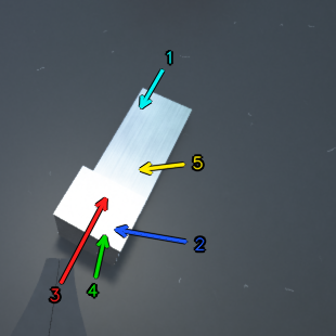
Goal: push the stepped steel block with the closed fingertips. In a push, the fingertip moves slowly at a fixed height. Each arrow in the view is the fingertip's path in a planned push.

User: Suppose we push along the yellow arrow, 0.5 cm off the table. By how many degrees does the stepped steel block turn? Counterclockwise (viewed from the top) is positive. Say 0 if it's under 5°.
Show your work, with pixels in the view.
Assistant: The push goes from (183, 164) to (141, 169).
In the view, it goes mostly left.
The center of mass is at (116, 188). Projected to the push's height, it's at (115, 194).
The push's line passes above the center of mass.
Pushing left, above the center of mass, turns it counterclockwise.
Answer: 15
